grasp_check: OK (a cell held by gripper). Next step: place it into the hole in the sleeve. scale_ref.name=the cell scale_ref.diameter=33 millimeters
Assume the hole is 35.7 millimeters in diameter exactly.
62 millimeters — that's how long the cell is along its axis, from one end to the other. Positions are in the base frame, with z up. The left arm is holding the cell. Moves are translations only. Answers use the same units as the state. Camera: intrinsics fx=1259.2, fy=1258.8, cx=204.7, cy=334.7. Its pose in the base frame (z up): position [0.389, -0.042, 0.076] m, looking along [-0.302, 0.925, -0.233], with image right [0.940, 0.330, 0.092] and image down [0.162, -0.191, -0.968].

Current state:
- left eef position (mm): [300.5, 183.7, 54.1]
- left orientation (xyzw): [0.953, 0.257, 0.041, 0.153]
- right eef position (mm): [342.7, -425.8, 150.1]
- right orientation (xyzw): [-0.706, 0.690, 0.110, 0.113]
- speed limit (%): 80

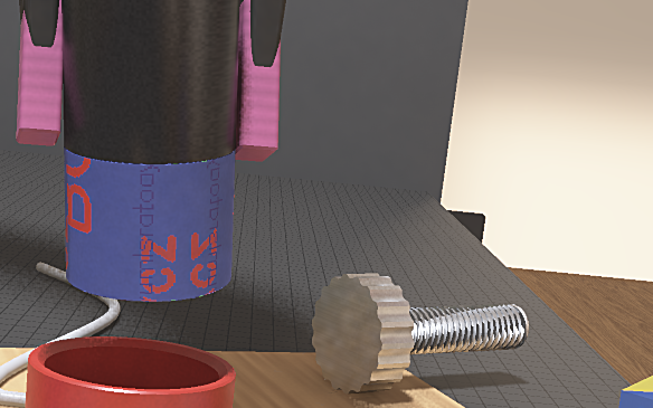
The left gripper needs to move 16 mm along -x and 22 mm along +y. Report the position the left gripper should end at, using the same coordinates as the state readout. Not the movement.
[284.5, 205.7, 54.1]

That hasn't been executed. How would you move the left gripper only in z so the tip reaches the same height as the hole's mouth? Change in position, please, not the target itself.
[0.0, 0.0, -18.0]
